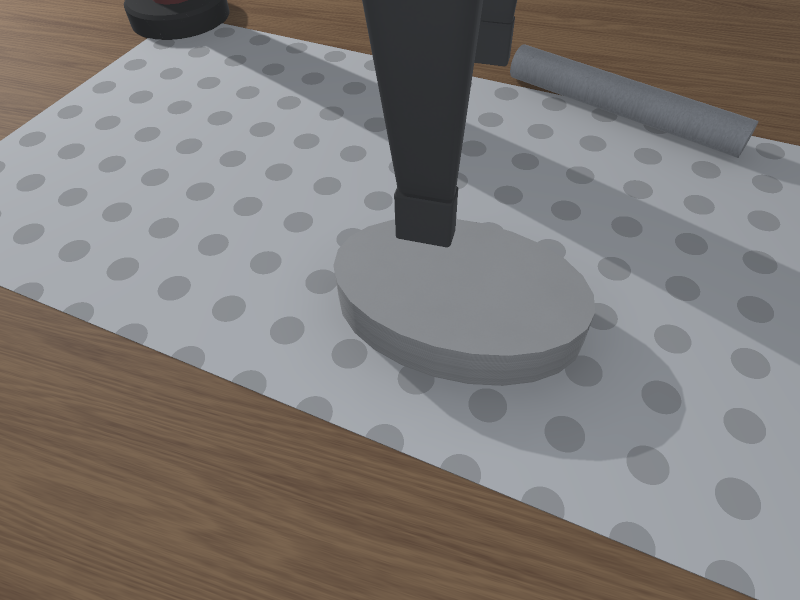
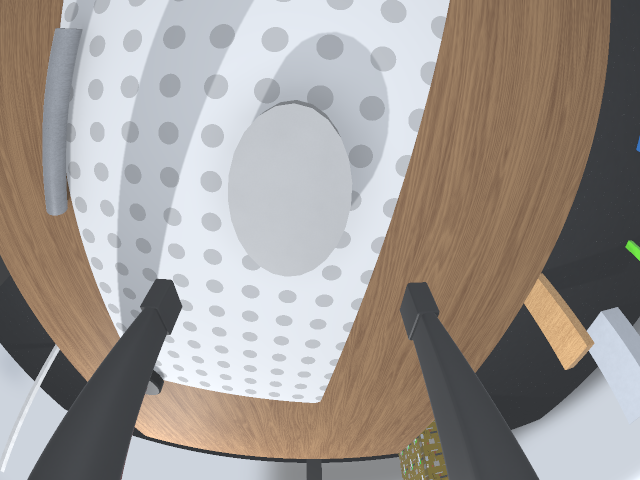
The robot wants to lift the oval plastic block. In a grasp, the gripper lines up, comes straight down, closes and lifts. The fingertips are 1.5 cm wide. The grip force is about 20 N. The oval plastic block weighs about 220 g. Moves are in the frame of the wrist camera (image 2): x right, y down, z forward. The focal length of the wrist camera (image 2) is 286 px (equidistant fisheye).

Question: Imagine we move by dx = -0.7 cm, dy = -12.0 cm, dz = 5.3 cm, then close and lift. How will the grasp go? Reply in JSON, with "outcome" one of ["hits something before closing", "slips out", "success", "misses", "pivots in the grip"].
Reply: {"outcome": "slips out"}

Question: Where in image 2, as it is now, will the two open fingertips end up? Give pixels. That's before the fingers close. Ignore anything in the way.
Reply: (214, 104) and (364, 102)

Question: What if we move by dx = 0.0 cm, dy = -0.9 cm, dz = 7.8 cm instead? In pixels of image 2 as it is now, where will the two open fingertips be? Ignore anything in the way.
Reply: (228, 262) and (372, 263)

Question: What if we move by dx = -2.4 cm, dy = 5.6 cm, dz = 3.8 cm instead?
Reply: (181, 365) and (341, 373)

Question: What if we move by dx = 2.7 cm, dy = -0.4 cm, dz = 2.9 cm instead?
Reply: (247, 279) and (434, 278)

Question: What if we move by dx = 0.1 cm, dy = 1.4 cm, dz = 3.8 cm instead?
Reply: (210, 306) and (385, 308)

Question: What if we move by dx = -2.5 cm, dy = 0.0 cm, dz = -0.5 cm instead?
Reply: (131, 292) and (350, 301)

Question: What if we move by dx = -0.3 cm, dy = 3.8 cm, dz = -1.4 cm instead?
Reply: (167, 379) and (399, 387)

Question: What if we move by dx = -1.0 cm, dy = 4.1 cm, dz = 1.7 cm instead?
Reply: (183, 358) and (370, 365)

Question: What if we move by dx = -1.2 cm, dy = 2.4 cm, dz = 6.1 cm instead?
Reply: (205, 311) and (357, 314)
